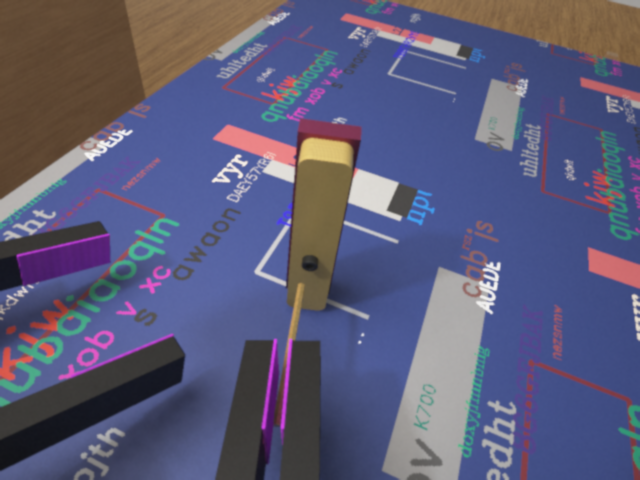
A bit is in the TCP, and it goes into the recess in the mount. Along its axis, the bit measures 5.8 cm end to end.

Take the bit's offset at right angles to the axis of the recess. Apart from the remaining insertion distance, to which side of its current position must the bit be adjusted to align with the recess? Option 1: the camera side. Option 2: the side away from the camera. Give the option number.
1

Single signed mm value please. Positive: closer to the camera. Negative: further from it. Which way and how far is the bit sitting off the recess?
-3.3

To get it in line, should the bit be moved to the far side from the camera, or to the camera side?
To the camera side, 3.3 mm.

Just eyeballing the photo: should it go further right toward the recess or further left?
It should go further right.

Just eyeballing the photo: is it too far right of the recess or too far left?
It's too far left.

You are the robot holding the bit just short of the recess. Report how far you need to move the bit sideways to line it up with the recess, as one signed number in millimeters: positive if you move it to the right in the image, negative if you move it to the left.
+2.4 mm

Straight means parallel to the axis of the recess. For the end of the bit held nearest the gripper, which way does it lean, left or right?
left
